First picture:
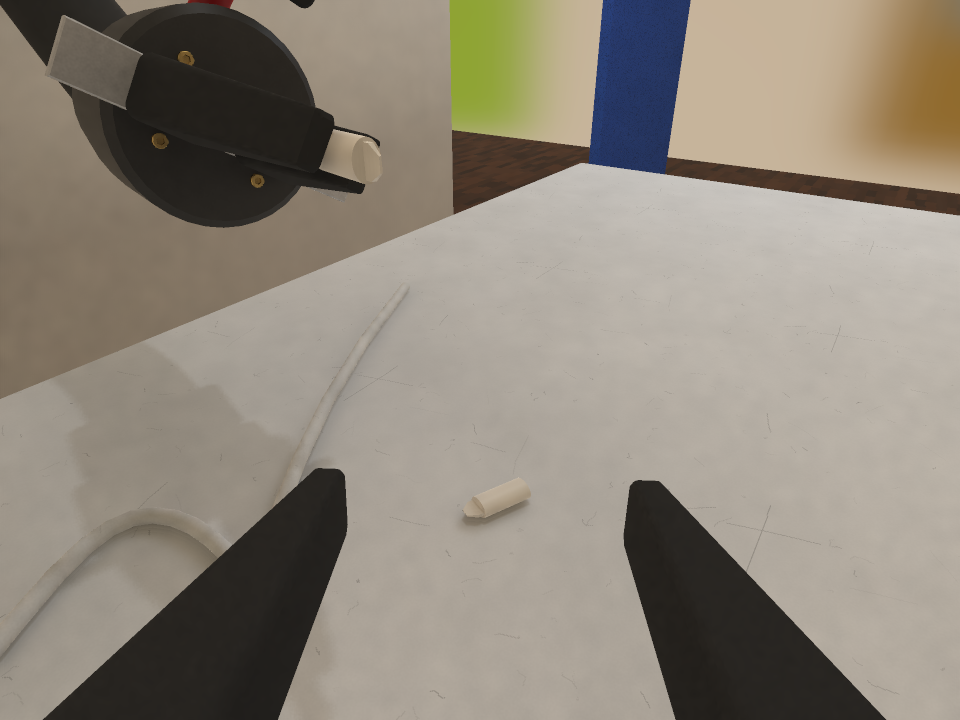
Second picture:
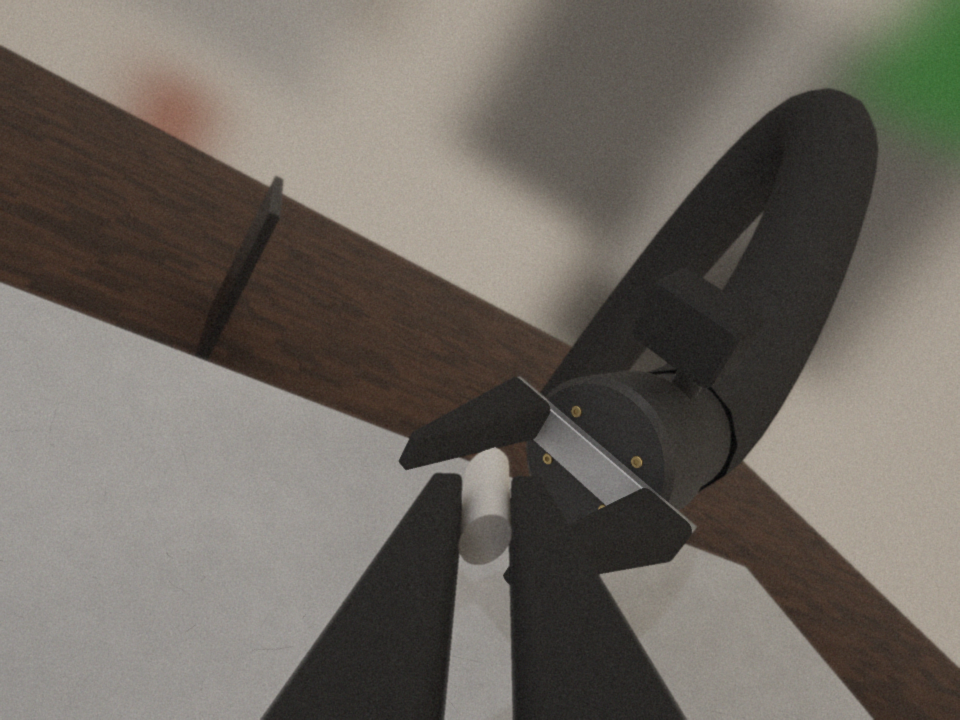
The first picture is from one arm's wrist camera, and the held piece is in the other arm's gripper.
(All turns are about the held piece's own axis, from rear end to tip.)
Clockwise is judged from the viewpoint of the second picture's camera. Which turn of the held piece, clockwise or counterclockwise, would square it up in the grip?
Counterclockwise
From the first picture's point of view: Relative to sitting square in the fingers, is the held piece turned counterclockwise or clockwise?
Counterclockwise
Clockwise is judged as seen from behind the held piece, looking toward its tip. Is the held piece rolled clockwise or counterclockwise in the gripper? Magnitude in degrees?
Clockwise, 30 degrees
